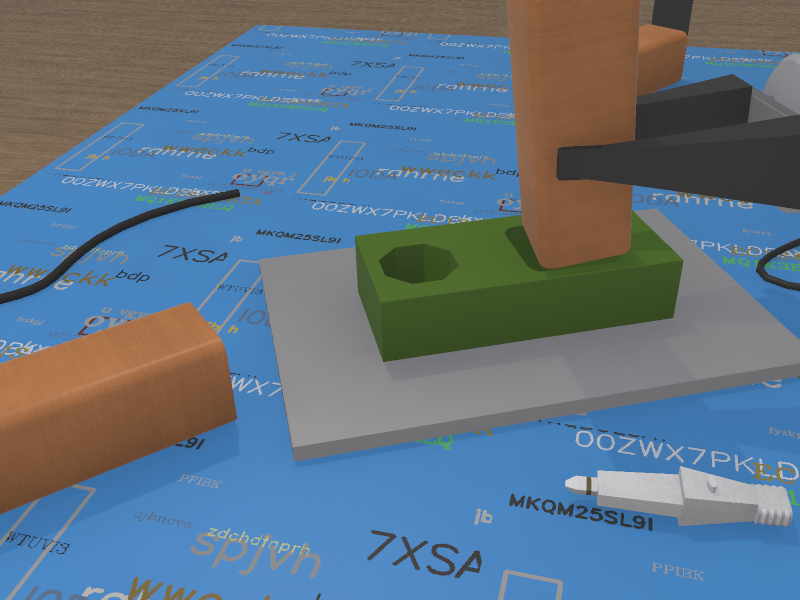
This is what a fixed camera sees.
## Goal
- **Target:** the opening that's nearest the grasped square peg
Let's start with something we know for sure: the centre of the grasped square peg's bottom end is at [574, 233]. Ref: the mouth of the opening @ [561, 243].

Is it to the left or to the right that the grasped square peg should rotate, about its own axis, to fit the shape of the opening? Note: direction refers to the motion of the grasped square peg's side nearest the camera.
Right
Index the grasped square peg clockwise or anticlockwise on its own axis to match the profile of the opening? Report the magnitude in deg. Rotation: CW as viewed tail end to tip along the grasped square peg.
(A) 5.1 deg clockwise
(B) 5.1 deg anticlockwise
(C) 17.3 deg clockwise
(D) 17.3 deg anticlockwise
B
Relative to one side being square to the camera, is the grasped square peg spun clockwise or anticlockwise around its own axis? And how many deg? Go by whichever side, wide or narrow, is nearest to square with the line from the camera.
Anticlockwise, 16.4 deg
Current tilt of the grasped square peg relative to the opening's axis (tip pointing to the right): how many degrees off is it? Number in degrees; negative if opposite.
5.2
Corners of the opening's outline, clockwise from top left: [500, 228], [586, 217], [626, 260], [532, 273]
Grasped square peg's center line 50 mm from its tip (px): [573, 140]
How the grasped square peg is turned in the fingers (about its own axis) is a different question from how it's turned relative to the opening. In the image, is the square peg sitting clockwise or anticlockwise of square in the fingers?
anticlockwise
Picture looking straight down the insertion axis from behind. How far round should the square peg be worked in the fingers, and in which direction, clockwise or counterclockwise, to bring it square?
6.5° clockwise
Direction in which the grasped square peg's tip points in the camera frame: [0.15, 0.72, 0.68]
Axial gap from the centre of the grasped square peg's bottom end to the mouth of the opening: 6 mm
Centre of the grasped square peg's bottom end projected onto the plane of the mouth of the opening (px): [573, 244]
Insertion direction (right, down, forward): [0.02, 0.84, 0.54]
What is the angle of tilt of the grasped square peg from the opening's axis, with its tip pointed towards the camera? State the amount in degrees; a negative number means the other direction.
-11.8
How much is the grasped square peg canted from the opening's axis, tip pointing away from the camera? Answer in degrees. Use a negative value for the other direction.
11.8
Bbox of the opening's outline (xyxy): [500, 217, 626, 273]
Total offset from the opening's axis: 5 mm
